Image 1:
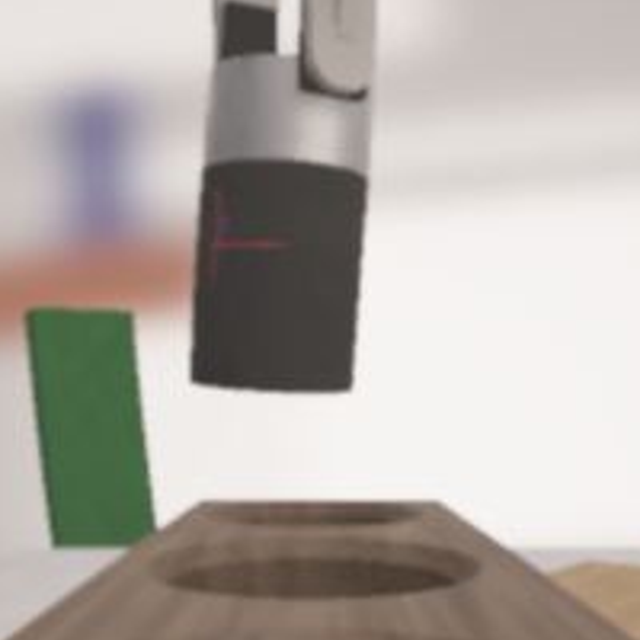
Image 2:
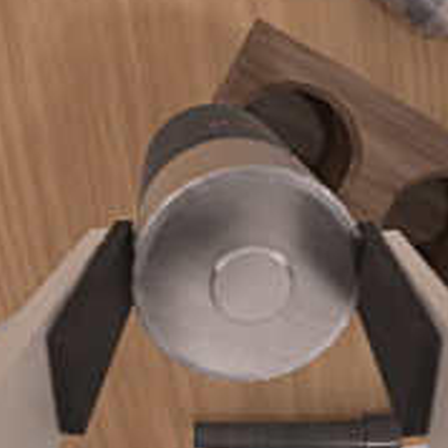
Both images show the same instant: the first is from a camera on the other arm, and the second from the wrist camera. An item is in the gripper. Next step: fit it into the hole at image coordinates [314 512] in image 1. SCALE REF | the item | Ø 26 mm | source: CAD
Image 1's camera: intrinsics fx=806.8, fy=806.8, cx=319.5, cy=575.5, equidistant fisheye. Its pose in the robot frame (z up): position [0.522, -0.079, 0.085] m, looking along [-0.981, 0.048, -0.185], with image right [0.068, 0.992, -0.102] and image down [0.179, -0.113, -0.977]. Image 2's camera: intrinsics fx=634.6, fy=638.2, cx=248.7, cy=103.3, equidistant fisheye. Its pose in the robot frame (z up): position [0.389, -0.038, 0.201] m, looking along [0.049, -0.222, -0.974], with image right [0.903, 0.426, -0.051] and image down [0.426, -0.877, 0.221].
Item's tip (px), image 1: (270, 387)
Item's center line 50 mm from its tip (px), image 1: (292, 78)
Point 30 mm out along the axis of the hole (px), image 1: (314, 300)
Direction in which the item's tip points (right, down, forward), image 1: [-0.07, 0.95, 0.30]
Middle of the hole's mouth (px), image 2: (289, 155)
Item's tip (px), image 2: (213, 173)
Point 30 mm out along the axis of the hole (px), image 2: (301, 195)
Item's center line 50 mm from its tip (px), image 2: (250, 283)
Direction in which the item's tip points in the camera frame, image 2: [-0.14, -0.13, 0.98]
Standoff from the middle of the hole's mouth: 0.0182 m
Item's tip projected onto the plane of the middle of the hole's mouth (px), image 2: (217, 152)
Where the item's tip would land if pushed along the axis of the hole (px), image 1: (271, 502)

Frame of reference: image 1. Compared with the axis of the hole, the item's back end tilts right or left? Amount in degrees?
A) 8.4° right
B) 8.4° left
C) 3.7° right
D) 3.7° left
C

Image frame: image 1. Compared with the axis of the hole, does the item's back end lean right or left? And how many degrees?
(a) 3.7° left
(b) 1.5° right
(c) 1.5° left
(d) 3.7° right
d

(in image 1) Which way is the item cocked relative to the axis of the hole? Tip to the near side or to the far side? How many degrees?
Far side, 6.5°

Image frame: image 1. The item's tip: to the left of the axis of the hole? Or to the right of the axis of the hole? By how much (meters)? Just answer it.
Left, 0.0064 m

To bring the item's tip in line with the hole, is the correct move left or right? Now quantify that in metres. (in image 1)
Right, 0.0064 m

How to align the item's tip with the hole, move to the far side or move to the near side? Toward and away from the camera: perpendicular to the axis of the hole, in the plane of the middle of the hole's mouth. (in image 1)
Near side

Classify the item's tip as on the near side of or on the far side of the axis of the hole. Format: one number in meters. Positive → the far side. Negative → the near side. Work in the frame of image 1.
0.0139

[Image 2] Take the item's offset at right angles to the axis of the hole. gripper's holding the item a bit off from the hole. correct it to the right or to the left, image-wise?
to the right
